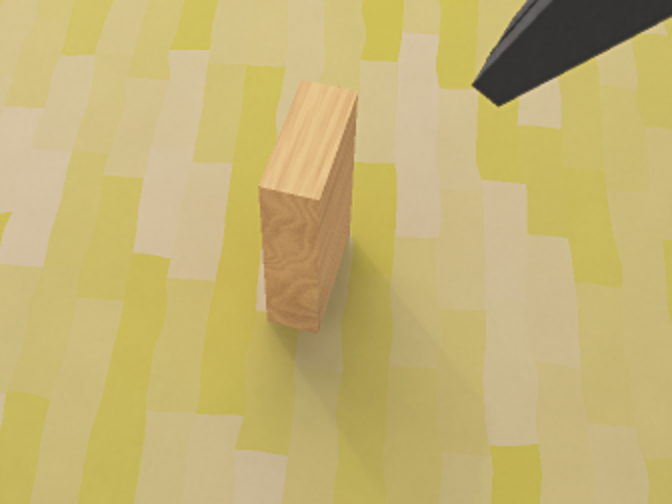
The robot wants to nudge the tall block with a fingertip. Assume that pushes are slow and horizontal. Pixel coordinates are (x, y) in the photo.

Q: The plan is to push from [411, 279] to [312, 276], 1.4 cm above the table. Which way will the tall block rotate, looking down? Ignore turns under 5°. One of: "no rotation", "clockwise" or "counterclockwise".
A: clockwise

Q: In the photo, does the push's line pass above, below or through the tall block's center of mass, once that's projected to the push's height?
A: Below it

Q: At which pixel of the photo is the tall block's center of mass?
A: [309, 213]

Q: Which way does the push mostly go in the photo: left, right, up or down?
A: left
